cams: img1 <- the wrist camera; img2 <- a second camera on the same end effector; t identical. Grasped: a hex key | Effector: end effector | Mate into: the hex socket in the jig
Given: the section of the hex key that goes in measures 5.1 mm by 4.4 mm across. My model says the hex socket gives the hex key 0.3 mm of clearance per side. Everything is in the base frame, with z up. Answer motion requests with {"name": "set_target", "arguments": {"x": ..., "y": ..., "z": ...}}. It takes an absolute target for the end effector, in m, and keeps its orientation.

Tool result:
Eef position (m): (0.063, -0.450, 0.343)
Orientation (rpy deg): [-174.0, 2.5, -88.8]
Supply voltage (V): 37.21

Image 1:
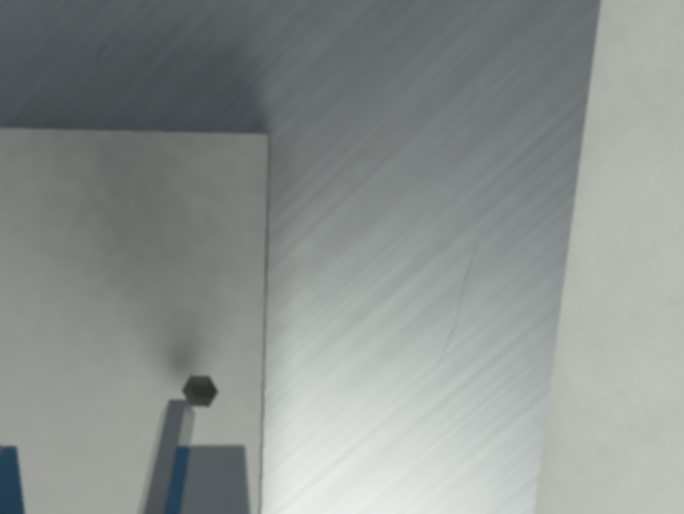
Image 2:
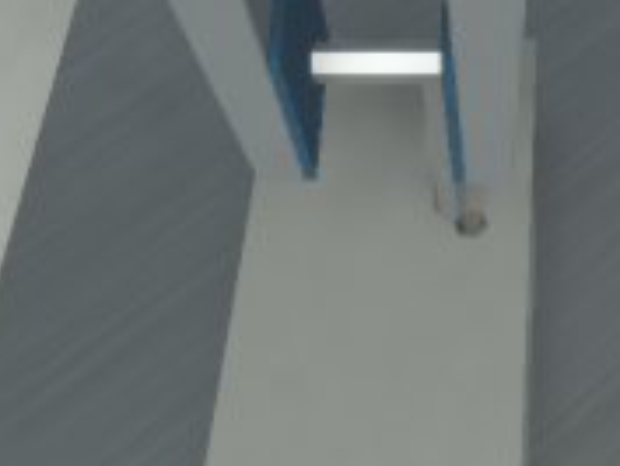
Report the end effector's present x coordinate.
0.063 m

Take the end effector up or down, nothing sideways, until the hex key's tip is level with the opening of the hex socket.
{"name": "set_target", "arguments": {"x": 0.063, "y": -0.450, "z": 0.336}}

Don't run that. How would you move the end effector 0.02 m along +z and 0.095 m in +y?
{"name": "set_target", "arguments": {"x": 0.063, "y": -0.355, "z": 0.363}}
